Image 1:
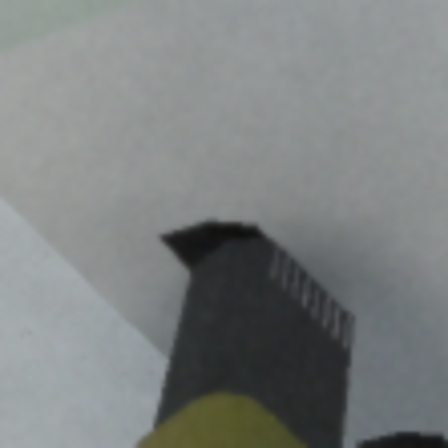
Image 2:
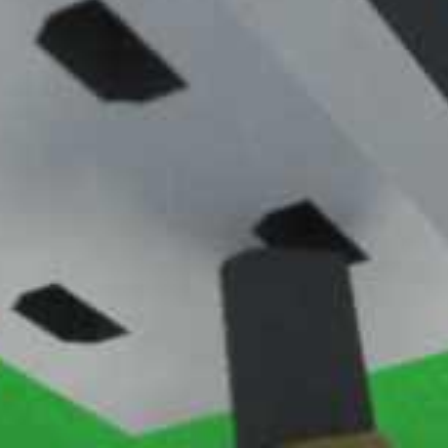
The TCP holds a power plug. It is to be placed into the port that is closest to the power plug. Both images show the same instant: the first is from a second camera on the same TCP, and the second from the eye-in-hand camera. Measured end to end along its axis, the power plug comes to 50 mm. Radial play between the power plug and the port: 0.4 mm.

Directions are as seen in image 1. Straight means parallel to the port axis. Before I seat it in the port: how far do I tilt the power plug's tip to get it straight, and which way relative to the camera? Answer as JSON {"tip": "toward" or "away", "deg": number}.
{"tip": "toward", "deg": 15.2}
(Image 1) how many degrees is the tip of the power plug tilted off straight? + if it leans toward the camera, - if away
-15.2°
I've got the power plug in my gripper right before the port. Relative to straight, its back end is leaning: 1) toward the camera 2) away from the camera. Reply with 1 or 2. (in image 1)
1
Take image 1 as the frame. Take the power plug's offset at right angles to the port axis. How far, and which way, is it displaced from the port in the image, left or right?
4 mm right
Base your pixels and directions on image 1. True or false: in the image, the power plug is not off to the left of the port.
True
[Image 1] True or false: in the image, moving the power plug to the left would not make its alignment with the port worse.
True
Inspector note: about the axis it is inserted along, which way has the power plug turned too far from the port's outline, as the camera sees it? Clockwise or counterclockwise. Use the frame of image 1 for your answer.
counterclockwise
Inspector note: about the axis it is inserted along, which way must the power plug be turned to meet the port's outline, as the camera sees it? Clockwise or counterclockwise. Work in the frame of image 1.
clockwise
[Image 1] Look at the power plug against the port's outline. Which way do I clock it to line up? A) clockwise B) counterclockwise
A
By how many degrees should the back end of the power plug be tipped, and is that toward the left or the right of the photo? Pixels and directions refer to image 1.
7.7°, toward the right.
